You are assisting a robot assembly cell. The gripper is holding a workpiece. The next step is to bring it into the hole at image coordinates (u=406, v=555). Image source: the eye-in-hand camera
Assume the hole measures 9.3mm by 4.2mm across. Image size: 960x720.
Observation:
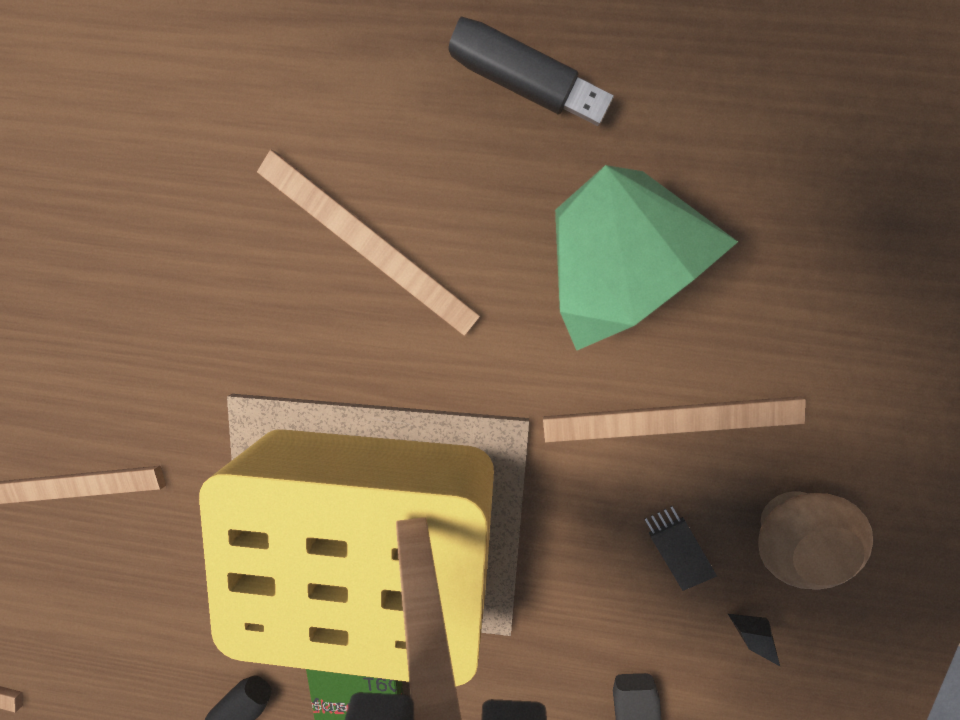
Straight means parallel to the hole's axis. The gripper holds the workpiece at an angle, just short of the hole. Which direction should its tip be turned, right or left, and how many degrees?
Right, 18 degrees

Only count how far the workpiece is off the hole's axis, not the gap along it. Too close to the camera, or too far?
Too close.
